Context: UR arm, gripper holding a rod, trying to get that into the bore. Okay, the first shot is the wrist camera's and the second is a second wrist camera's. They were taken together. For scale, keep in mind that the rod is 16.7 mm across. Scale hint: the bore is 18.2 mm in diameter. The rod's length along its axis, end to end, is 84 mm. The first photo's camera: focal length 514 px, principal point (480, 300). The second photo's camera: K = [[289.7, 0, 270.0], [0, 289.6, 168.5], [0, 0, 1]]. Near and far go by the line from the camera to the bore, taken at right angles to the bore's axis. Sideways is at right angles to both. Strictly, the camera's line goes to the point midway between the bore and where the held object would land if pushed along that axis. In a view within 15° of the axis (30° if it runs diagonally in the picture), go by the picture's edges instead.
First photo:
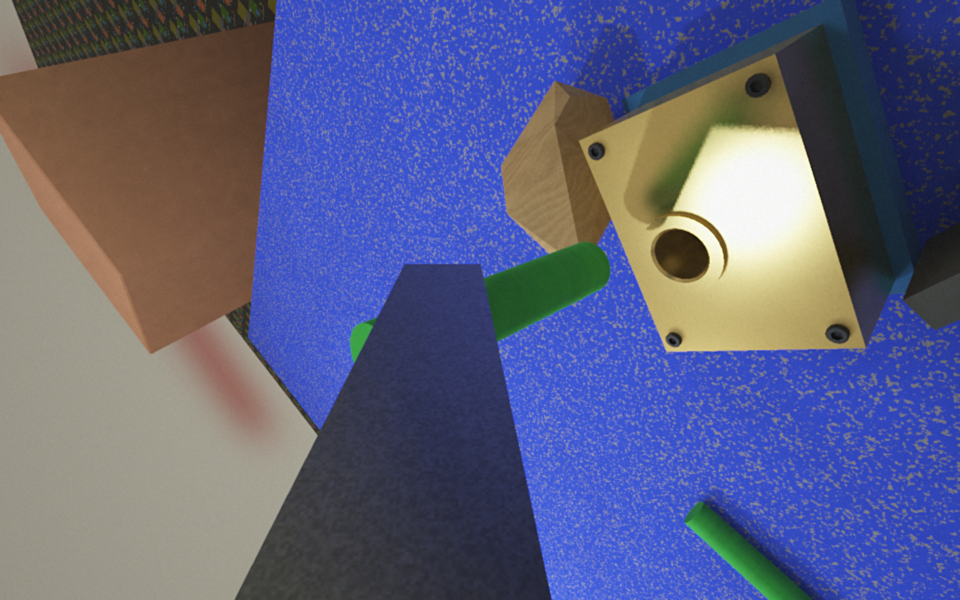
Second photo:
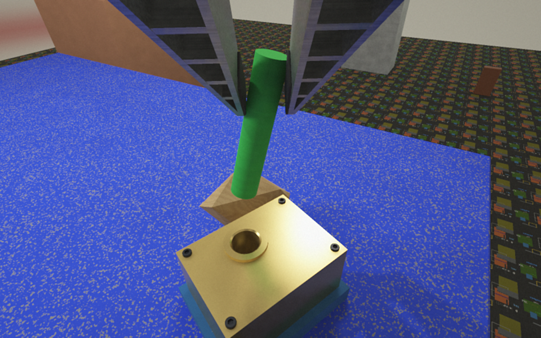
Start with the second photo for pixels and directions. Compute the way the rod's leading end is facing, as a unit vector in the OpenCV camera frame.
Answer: [-0.21, 0.80, 0.55]

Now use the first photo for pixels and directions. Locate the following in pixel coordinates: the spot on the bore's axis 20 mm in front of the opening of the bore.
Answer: (650, 284)

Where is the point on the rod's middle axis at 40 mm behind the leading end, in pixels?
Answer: (507, 302)

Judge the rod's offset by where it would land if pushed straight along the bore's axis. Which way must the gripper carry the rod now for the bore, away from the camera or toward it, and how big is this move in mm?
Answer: Toward the camera, 9.2 mm.

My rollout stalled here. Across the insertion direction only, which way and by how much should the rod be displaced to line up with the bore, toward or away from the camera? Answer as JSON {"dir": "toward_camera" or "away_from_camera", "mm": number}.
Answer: {"dir": "toward_camera", "mm": 9.2}

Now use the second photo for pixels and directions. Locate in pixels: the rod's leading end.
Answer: (244, 190)

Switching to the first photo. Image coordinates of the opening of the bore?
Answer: (679, 256)

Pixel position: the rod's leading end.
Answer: (587, 267)

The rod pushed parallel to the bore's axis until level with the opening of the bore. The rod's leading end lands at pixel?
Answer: (626, 234)

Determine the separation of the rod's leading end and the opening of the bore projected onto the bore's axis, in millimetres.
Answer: 25.1 mm

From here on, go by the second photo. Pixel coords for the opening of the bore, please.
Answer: (245, 240)

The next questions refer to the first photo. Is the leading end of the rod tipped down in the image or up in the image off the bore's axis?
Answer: down

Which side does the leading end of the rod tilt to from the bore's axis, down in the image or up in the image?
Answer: down

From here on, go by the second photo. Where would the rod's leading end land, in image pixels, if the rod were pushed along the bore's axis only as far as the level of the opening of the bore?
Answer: (246, 217)

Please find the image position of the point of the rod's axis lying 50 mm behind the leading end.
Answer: (259, 119)

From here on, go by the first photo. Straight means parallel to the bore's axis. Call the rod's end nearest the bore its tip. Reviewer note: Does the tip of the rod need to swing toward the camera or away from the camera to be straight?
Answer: The tip needs to swing 10.7° toward the camera.

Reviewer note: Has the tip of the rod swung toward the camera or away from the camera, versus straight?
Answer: The tip has swung 10.7° away from the camera.

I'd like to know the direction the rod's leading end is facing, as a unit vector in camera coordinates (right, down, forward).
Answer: [0.68, -0.28, 0.68]

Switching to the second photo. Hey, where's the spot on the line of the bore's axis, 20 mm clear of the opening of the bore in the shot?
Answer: (243, 219)
